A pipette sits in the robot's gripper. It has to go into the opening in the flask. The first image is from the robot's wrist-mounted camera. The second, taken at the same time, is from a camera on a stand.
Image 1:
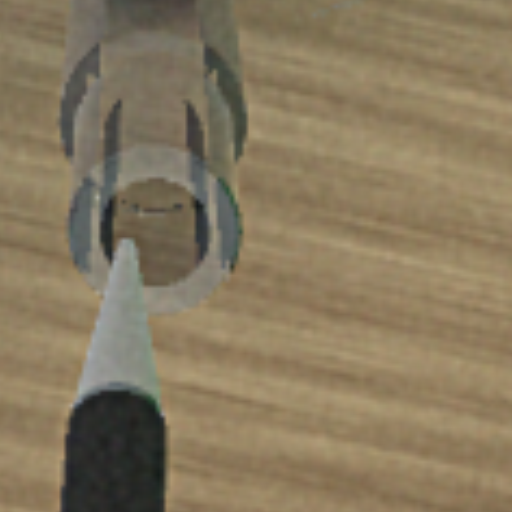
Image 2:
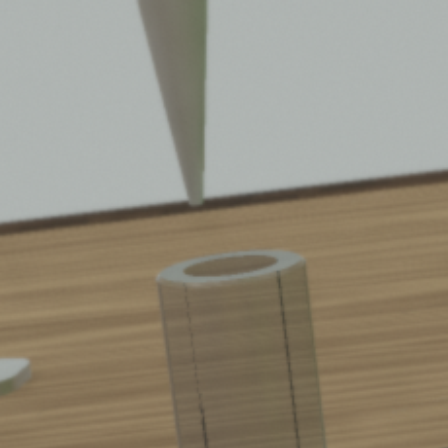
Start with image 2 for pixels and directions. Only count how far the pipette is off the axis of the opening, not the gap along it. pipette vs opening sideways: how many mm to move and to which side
2.5 mm, right

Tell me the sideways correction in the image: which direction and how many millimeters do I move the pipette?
Right, 2.5 mm

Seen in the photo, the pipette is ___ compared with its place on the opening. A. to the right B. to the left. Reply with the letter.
B

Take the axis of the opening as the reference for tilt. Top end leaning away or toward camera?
toward

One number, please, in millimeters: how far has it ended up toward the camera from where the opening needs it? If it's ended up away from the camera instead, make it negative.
-1.1 mm
